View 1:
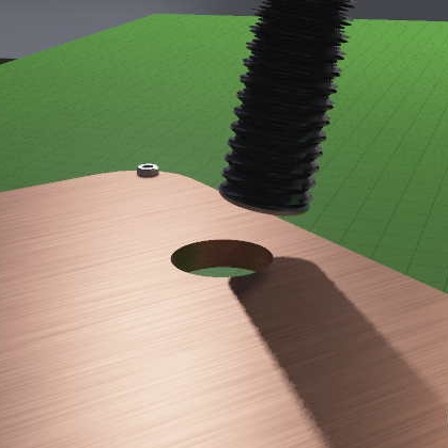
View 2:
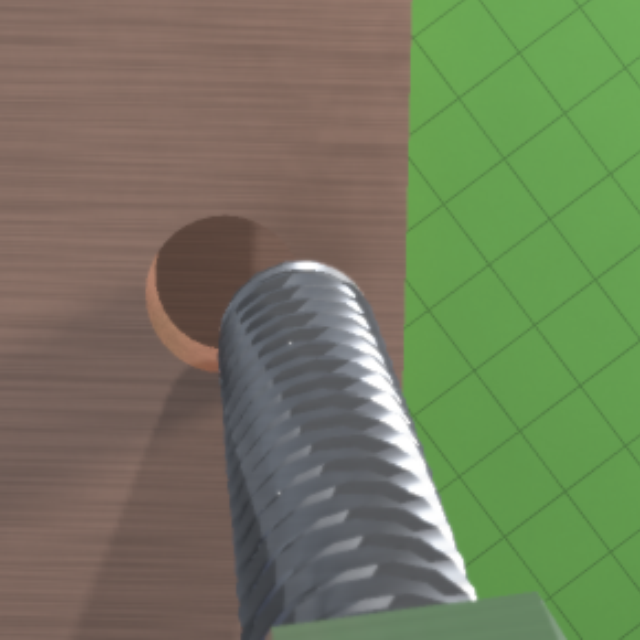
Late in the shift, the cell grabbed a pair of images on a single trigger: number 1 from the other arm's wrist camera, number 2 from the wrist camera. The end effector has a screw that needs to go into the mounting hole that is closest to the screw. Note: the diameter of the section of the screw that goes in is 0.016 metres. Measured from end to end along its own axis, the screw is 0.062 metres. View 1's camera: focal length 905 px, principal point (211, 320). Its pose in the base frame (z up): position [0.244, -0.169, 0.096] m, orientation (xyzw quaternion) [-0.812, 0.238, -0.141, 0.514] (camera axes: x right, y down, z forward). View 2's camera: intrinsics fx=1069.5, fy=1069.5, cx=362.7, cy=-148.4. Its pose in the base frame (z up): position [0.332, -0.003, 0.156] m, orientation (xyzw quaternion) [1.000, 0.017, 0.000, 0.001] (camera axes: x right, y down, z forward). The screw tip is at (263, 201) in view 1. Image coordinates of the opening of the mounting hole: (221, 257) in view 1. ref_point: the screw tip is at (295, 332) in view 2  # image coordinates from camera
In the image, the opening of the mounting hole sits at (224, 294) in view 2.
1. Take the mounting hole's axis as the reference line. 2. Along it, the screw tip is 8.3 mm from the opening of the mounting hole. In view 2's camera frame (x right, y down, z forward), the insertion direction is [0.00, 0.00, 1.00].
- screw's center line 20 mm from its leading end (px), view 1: (289, 80)
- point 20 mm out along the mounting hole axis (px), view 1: (220, 138)
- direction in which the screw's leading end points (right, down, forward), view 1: [-0.18, 0.90, 0.40]
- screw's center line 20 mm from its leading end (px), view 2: (324, 461)
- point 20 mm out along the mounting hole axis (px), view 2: (195, 387)
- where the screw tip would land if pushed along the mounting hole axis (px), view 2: (300, 297)
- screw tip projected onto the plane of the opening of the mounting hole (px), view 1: (263, 247)

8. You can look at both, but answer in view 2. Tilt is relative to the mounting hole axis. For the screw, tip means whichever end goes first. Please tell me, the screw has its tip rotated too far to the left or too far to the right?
Too far to the left.

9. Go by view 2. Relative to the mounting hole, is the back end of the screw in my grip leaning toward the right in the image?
Yes

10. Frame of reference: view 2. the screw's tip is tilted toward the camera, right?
yes

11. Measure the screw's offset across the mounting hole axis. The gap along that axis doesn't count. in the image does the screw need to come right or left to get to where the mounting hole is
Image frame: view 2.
left

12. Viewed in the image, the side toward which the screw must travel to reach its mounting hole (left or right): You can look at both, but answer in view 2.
Left
